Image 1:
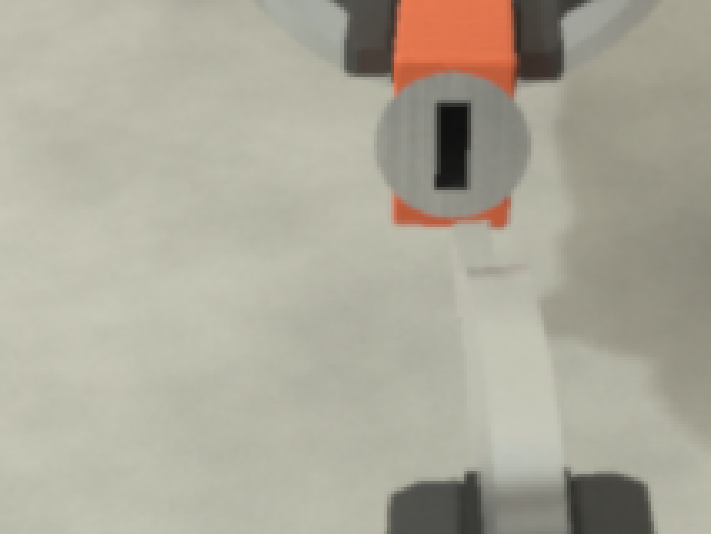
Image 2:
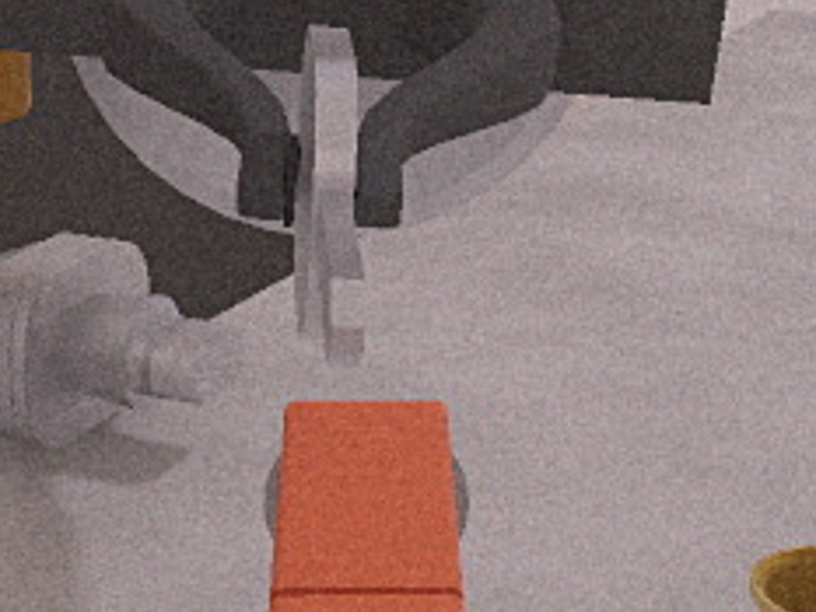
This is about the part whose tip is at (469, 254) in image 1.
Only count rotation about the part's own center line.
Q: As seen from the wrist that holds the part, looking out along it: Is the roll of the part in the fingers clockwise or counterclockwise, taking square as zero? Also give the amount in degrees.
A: Clockwise, 0.6°
